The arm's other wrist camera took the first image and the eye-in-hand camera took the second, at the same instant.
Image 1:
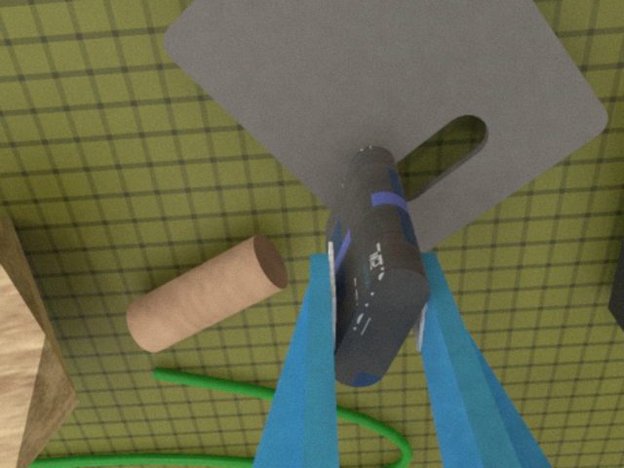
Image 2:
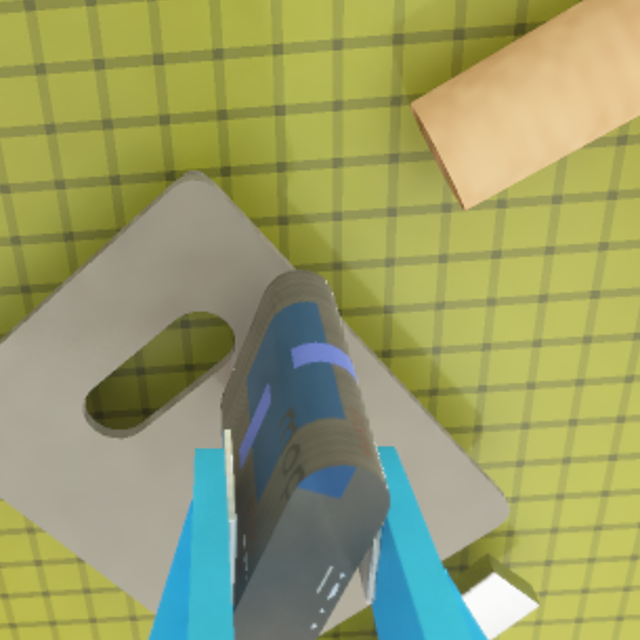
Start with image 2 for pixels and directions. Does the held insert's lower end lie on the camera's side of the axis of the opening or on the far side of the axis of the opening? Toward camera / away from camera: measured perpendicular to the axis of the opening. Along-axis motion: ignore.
Camera's side
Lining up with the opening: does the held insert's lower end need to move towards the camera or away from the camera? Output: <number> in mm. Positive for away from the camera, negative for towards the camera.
7
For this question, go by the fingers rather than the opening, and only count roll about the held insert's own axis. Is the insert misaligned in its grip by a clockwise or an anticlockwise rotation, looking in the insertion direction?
Clockwise
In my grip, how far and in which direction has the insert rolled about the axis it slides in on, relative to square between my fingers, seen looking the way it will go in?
19° clockwise
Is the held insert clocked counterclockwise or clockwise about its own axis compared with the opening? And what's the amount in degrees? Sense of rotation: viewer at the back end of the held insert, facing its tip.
29 degrees counterclockwise
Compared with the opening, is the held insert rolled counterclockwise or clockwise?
Counterclockwise
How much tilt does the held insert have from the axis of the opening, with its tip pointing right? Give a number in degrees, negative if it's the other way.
0
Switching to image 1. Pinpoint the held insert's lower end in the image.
(359, 198)
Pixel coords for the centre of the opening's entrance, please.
(433, 161)
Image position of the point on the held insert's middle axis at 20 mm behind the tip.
(365, 242)
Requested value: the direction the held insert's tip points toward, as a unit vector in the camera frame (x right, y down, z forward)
[-0.01, -0.55, 0.84]
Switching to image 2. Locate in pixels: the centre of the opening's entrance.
(157, 377)
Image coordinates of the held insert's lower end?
(275, 354)
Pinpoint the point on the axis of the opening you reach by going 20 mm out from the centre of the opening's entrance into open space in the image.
(152, 446)
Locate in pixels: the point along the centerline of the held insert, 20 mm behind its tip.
(285, 425)
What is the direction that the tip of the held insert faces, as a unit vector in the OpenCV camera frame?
[-0.01, -0.55, 0.84]
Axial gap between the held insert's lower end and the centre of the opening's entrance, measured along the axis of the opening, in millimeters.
6 mm
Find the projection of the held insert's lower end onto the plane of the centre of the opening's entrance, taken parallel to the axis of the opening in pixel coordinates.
(272, 337)
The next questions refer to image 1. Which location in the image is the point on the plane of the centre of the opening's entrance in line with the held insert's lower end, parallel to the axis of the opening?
(357, 187)
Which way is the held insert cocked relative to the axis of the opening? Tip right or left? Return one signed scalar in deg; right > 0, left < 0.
0
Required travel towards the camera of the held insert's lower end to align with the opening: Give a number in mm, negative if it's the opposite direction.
2
